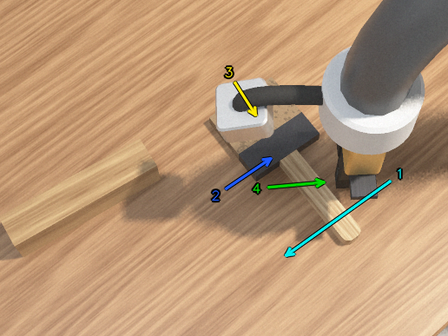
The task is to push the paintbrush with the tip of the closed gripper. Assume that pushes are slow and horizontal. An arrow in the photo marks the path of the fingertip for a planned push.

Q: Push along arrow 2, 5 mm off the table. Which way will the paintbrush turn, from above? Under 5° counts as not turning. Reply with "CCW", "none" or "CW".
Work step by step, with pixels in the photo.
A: The push goes from (226, 188) to (270, 158).
In the photo, it goes mostly right.
The center of mass is at (281, 149).
The push's line passes through the center of mass.
Pushing right, through the center of mass, slides it with almost no turn.
Answer: none
